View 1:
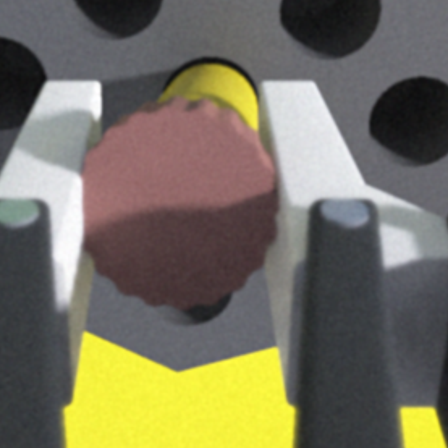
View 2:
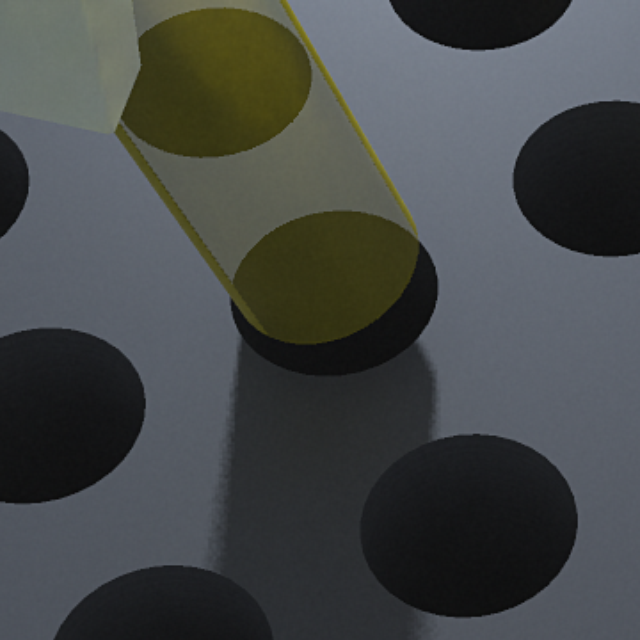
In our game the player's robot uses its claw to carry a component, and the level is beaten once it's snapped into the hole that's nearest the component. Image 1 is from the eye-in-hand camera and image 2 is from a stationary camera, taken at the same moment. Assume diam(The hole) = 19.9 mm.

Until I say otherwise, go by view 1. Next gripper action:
Tilt the component's back end 4 degrees to the right and 13 degrees further from the camera, pivoting on its leading end. Then slide it straight in.

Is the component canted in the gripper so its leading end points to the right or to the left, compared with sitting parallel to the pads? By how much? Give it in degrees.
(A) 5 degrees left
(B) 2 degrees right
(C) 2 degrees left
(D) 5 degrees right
D

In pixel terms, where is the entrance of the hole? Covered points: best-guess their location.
(209, 103)

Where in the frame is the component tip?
(210, 110)

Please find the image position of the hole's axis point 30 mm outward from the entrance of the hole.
(216, 163)

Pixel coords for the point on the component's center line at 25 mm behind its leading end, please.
(203, 130)

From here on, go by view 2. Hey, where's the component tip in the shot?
(329, 267)

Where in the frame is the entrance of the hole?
(334, 291)

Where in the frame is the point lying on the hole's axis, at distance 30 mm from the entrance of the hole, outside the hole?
(291, 86)

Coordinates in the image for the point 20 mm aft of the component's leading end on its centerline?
(249, 143)

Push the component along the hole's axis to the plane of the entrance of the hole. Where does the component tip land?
(334, 292)

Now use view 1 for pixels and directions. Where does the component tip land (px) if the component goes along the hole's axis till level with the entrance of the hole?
(209, 103)
